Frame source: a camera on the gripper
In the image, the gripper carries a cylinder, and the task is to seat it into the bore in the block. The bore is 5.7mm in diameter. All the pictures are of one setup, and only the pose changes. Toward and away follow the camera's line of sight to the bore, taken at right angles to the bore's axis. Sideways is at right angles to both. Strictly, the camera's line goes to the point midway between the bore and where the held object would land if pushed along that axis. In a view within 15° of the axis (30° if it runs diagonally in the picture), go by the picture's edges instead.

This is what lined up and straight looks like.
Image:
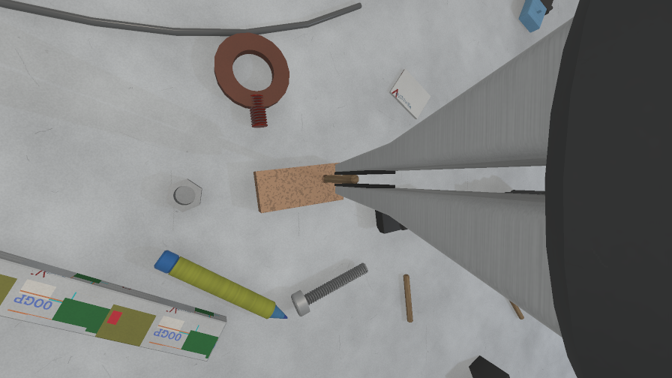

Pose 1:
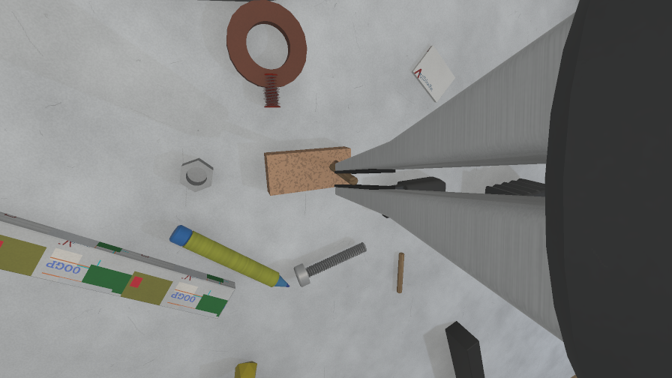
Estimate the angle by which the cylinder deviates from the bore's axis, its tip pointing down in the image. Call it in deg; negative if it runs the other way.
-2
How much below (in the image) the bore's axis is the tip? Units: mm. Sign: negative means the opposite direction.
2
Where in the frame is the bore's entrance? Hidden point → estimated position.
(335, 164)

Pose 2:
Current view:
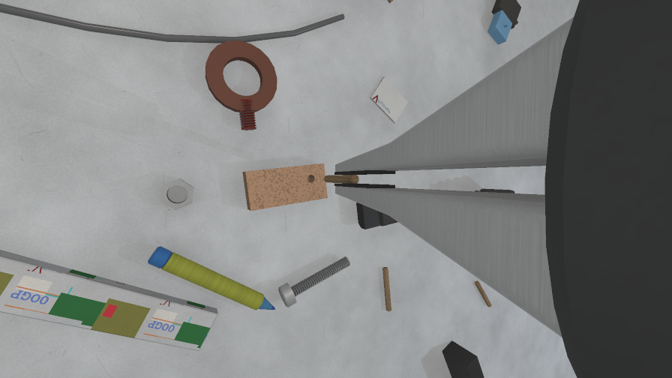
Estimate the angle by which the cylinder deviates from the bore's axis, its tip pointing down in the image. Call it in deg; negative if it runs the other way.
0
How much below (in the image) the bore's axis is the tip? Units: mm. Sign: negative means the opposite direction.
0
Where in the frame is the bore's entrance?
(311, 178)

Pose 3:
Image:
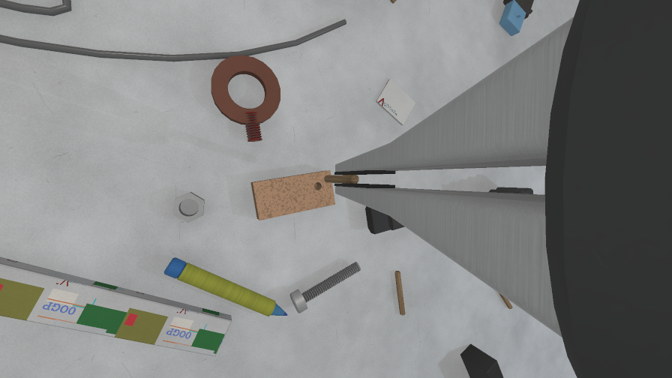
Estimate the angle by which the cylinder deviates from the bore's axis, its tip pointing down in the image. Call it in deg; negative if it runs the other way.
0
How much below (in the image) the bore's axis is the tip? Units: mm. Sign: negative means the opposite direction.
-5
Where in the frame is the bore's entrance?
(317, 186)

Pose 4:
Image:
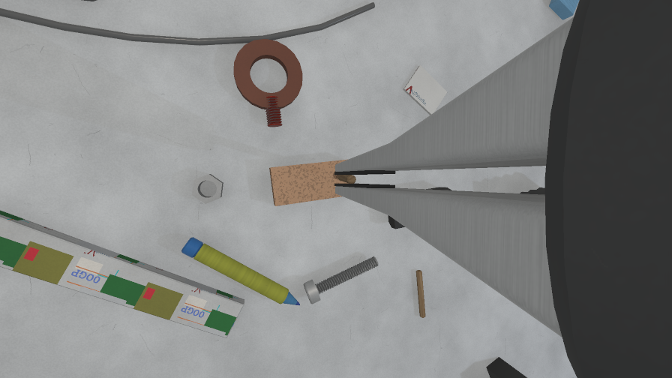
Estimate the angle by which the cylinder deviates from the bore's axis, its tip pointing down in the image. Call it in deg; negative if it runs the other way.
-1
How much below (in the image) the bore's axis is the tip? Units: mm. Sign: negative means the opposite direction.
1
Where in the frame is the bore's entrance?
(336, 174)

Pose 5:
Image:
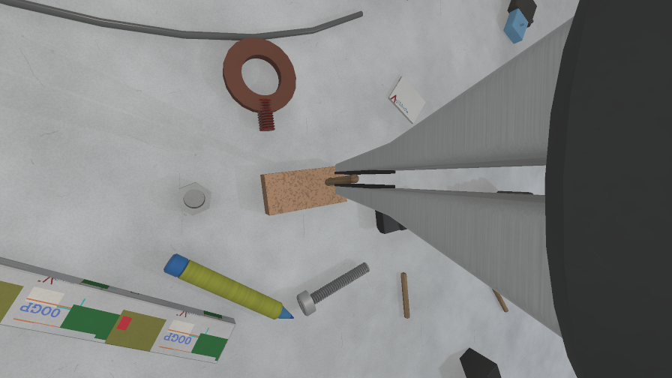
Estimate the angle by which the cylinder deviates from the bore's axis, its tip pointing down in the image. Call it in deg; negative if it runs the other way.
4
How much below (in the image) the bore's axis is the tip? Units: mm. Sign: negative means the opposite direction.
1
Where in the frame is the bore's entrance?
(330, 181)

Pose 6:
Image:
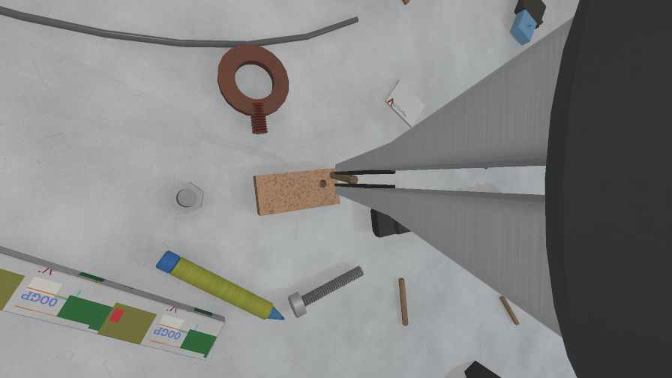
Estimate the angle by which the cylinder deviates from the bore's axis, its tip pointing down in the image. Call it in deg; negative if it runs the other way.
-5
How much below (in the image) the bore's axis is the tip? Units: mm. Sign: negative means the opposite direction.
-5
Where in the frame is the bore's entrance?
(322, 183)

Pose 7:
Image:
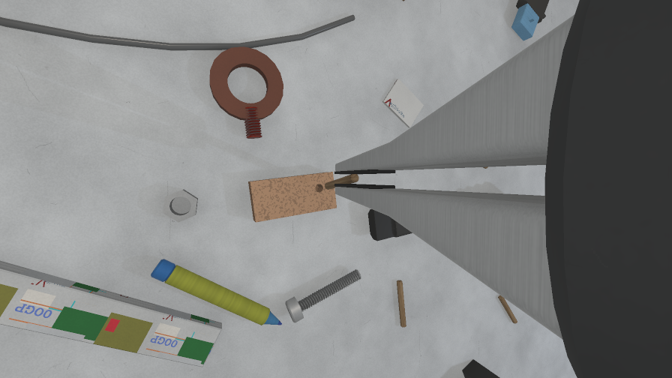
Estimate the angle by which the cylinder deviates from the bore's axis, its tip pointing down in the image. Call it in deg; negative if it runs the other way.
8
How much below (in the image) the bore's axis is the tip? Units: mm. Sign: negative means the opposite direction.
-2
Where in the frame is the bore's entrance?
(319, 188)
